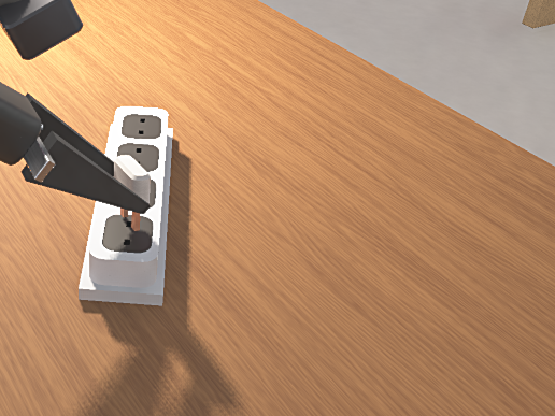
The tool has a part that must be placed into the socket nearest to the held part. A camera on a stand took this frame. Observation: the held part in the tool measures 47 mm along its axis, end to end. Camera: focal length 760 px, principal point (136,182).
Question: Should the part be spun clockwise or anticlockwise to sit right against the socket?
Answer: clockwise

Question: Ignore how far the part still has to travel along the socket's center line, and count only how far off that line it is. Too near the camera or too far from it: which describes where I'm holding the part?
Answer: Too far from it.

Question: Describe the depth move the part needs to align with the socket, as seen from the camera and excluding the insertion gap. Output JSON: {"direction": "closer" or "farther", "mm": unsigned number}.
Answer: {"direction": "closer", "mm": 8}

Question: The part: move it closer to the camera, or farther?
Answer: Closer

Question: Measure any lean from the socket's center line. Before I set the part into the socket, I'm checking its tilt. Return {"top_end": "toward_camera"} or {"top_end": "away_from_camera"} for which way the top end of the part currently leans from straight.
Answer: {"top_end": "away_from_camera"}

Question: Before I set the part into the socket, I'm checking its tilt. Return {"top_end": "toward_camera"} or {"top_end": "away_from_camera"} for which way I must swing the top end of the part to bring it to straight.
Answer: {"top_end": "toward_camera"}

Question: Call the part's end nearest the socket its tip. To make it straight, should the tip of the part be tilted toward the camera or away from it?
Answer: The tip should be tilted 8° away from the camera.
